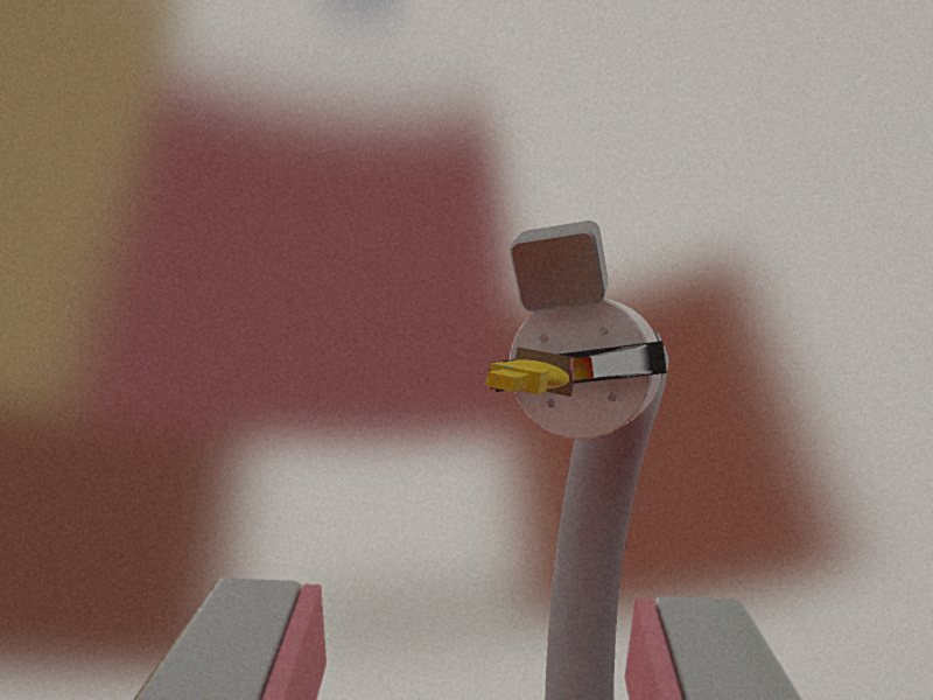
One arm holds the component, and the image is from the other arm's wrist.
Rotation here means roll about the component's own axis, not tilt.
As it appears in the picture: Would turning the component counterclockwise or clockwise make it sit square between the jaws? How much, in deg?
17 degrees counterclockwise

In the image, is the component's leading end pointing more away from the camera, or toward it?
Toward

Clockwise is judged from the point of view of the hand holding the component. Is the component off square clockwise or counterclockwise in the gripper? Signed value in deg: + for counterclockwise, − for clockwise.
17
